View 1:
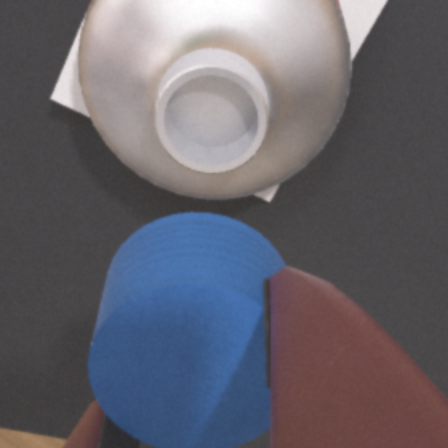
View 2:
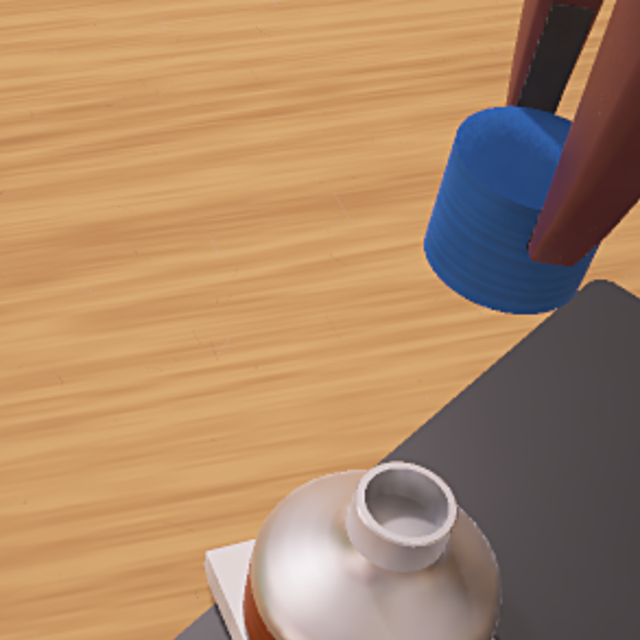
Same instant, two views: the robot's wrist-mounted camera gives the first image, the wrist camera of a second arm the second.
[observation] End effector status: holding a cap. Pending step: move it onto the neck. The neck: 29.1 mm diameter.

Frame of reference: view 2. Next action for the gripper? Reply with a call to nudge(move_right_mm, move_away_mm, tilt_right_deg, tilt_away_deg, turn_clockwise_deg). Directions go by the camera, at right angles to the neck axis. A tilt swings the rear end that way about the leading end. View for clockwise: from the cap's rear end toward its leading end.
nudge(-0.2, 0.0, 0, 0, 0)
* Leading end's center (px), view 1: (198, 295)
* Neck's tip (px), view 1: (211, 121)
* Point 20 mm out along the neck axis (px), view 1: (208, 153)
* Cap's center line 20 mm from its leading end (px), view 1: (194, 358)
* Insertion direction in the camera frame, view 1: [0.00, -0.57, 0.82]
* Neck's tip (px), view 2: (406, 501)
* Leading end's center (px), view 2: (502, 259)
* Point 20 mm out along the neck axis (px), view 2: (425, 454)
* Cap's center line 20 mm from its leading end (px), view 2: (534, 177)
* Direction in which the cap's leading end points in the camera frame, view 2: [-0.17, 0.59, 0.79]
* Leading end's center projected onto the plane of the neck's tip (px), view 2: (407, 502)
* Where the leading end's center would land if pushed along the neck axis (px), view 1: (211, 122)
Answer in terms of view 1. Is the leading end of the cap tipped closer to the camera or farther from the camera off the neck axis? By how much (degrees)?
0 degrees
